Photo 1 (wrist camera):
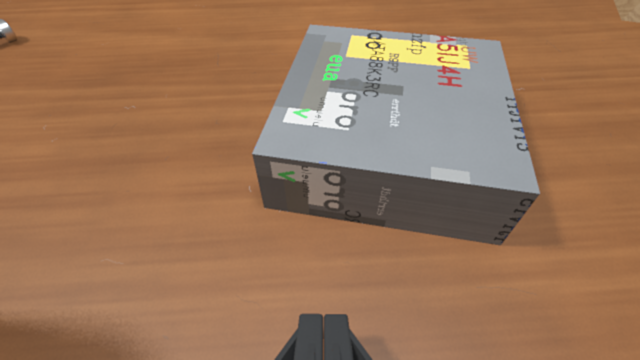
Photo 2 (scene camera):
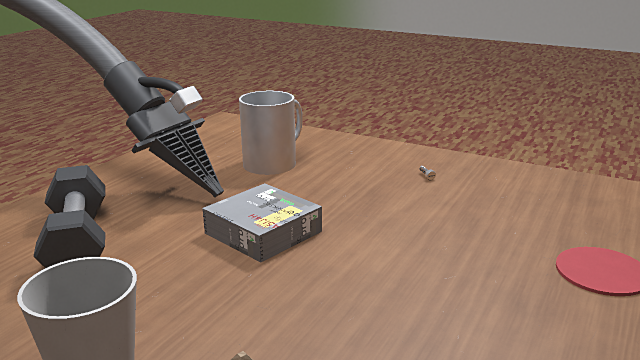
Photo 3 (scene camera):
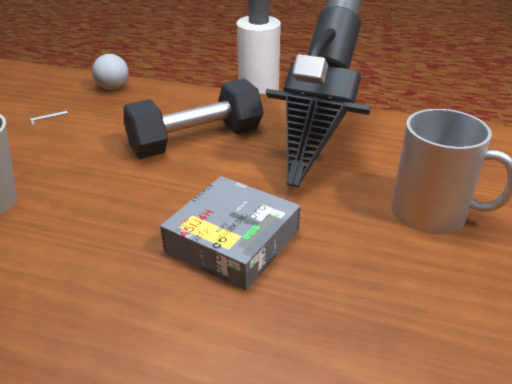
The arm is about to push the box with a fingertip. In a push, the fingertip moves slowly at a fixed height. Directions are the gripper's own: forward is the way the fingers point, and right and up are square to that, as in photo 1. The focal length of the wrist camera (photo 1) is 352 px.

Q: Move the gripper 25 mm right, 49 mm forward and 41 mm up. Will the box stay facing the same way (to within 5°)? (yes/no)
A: yes

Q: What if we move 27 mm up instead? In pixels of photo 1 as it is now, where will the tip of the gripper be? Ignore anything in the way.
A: (323, 244)

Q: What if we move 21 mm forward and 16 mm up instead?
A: (323, 251)
